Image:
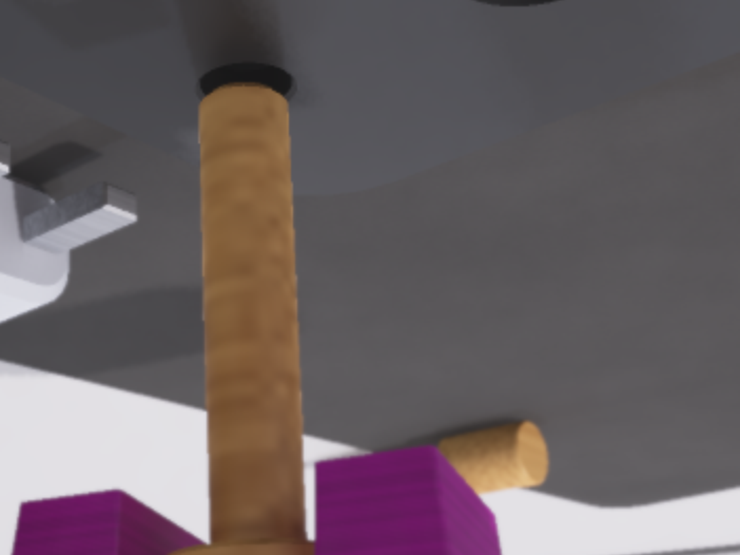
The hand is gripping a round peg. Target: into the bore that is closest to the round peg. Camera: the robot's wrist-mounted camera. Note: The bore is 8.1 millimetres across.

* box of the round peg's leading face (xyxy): [208, 82, 277, 115]
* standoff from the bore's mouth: 1.4 mm
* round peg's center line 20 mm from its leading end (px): [250, 315]
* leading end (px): [243, 99]
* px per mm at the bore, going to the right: 11.4
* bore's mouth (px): [246, 88]
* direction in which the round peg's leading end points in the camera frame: [-0.04, -0.95, 0.30]
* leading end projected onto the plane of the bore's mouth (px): [242, 84]

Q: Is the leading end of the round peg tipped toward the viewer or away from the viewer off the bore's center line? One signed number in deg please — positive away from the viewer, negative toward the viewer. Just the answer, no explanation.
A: 0

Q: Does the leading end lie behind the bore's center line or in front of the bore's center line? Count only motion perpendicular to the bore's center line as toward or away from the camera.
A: in front

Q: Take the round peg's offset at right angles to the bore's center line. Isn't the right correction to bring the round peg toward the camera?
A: No

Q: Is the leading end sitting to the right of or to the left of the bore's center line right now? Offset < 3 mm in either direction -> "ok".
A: ok
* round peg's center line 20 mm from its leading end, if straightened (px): [250, 315]
